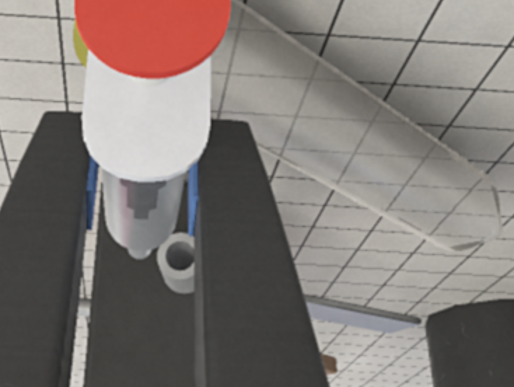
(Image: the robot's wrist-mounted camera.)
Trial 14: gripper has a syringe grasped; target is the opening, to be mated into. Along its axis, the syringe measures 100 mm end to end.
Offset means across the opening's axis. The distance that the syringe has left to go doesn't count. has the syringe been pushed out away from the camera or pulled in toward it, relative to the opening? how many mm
pulled in toward the camera, 1 mm

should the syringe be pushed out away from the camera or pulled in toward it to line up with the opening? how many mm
pushed out away from the camera, 1 mm

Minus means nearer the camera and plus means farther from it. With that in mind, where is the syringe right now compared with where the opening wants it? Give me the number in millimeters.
-1 mm

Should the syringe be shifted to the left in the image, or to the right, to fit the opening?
It should be shifted to the right.

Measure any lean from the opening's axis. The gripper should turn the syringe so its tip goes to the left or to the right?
So the tip goes to the right.

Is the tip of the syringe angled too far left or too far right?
Too far left

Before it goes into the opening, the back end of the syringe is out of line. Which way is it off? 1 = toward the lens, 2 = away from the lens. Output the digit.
1
